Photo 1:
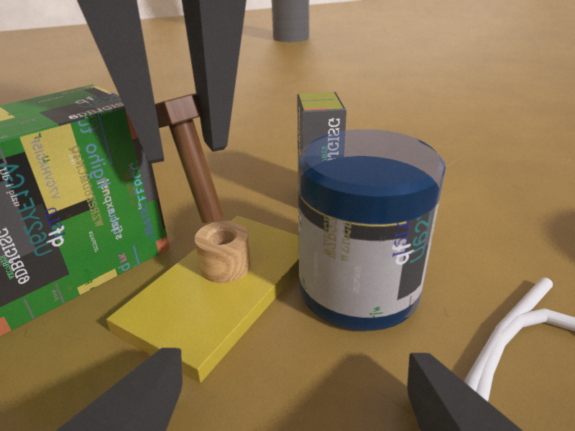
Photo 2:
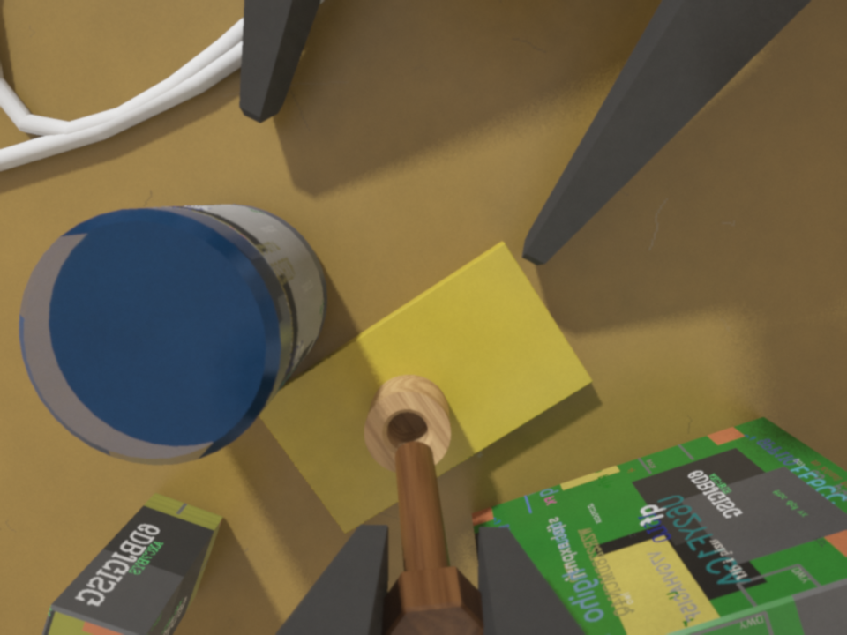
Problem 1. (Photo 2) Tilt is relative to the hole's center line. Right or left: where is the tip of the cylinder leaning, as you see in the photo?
left
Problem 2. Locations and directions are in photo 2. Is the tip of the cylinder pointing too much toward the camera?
Yes
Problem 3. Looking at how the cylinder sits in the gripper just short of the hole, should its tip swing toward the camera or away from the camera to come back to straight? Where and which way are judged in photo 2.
Its tip should swing 19° away from the camera.
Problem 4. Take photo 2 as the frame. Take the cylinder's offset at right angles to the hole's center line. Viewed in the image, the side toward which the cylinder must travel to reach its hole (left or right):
Left
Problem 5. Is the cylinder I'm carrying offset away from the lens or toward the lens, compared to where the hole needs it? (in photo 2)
It's offset away from the lens.
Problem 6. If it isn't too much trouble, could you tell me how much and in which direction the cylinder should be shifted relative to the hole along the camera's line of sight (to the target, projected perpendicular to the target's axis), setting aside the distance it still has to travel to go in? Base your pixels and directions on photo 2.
3 mm toward the camera
